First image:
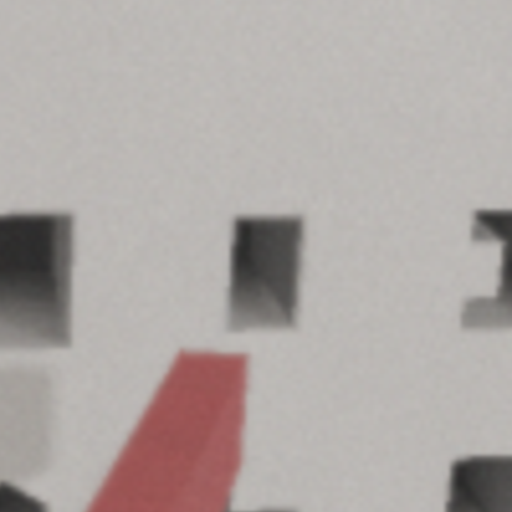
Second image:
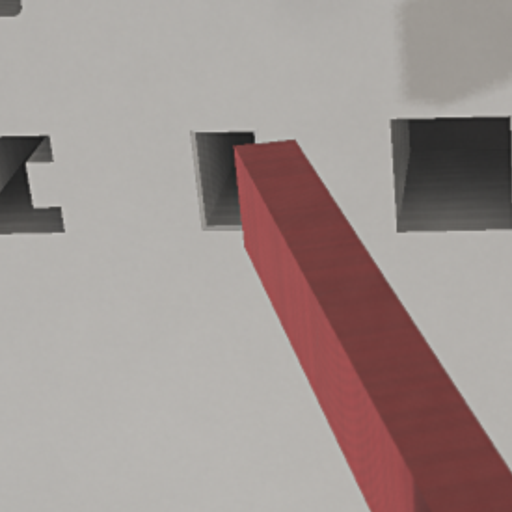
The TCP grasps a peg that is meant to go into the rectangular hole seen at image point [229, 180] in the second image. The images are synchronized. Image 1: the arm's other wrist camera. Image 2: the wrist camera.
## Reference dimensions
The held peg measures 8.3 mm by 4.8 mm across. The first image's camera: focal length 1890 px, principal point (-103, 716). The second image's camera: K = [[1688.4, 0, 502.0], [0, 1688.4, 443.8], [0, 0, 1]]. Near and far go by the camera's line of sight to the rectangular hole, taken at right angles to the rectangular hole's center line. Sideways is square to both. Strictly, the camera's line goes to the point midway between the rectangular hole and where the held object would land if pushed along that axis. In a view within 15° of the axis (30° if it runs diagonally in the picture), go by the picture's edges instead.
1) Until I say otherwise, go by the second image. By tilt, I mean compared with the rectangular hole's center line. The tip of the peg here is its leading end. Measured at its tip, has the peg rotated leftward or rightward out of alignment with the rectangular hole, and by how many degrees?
Leftward, 15.4°
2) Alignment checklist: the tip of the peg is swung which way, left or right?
left
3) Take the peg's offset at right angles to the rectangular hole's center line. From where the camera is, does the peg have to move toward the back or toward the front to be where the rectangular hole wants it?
back
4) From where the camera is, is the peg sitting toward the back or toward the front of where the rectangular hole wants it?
front
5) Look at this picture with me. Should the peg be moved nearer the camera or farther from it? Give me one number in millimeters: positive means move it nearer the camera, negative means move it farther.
-7 mm
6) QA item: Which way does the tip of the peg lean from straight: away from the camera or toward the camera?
The tip leans 8.3° away from the camera.
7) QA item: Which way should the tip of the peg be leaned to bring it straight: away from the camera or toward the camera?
The tip should be leaned 8.3° toward the camera.
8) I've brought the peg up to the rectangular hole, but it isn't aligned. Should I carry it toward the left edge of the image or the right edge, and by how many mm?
The left edge, 3 mm
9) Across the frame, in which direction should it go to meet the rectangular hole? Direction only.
left
